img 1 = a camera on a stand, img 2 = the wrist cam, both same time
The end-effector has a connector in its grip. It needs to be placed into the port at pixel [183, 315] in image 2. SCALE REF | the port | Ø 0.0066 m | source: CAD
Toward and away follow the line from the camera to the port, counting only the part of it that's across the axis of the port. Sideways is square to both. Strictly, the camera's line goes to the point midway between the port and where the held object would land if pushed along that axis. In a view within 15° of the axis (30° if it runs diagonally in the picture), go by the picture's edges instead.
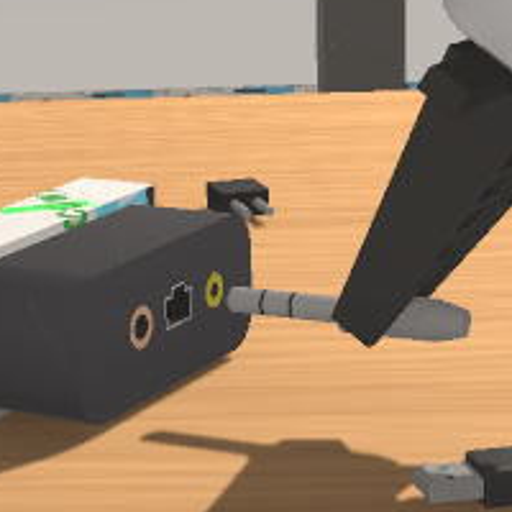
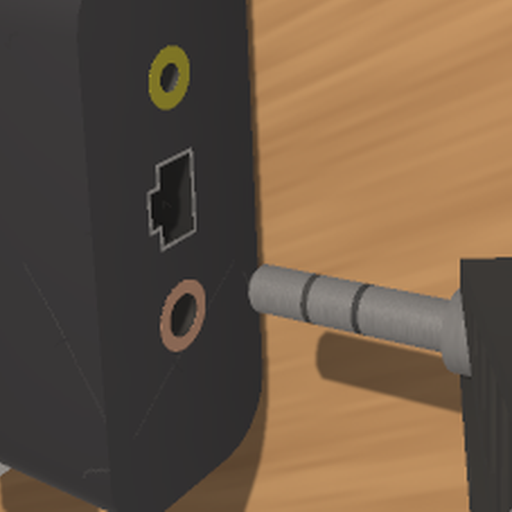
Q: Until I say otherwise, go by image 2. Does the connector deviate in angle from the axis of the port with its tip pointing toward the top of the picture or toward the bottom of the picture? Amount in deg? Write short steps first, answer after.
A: Tip at (257, 286)
30 mm back along its center line: (460, 329)
If it were straight, that would be at (460, 345)
The difference has a component of 15.4 px toward the top of the picture
At about 8.5 px/mm, that's 15.4 / 8.5 = 1.8 mm
Its back end leans asin(1.8 / 30) = 3° that way, so its tip points toward the bottom of the picture
Answer: 3 degrees down

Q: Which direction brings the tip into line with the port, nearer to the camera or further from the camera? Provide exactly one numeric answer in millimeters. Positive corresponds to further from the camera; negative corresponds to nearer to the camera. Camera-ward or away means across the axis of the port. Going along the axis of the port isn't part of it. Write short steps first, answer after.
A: Image 2: tip at (257, 286), port at (183, 315)
Image 1: tip at (230, 298), port at (141, 327)
Let g be the gap along the axis, d the offset away from image 2's camera, and s the offset downward in image 2
s ≈ -6.7 mm
In image 2 it looks 8.4 mm out along the axis: 0.82 g + 0.57 d + 0.01 s = 8.4
In image 1 it looks -9.9 mm across the axis (down is positive): 0.97 d - 0.24 s = -9.9
Solving: g = 18.6 mm, d = -11.9 mm
Answer: 11.9
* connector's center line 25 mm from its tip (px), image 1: (325, 308)
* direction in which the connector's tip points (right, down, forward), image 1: [-0.88, -0.10, 0.46]
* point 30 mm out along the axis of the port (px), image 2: (356, 370)
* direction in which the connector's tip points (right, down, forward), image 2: [-0.81, -0.03, 0.59]
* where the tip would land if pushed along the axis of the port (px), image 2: (151, 256)
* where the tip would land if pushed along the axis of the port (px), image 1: (165, 290)

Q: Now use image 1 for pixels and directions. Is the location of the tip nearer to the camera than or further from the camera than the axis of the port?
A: further

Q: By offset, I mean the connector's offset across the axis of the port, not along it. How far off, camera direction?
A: 9.5 mm too far from the camera.
